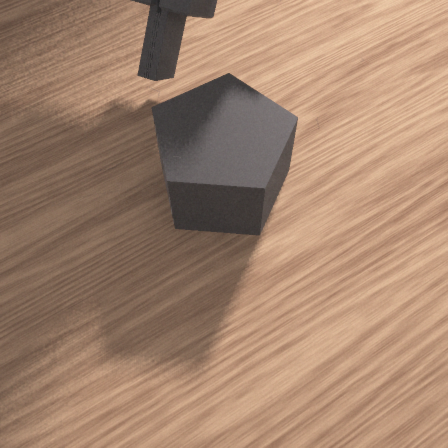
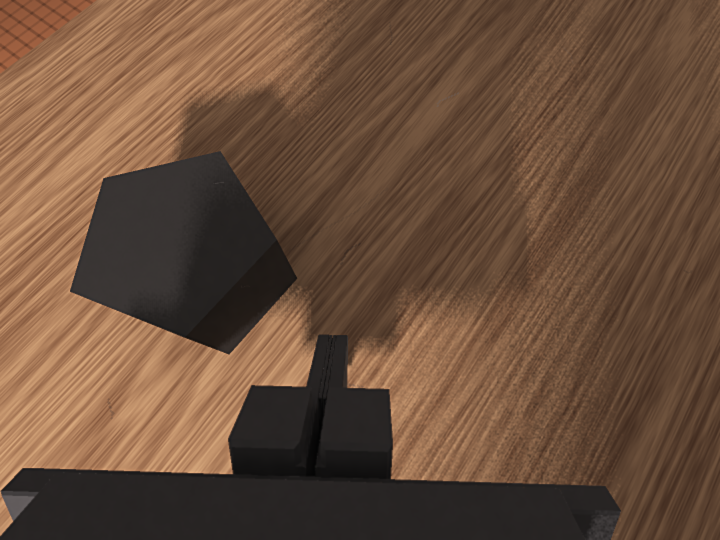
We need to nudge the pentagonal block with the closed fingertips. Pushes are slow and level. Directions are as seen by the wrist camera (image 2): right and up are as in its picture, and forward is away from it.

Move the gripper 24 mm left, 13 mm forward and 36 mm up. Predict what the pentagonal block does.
It slides, and turns counterclockwise by about 20° (seen from above).
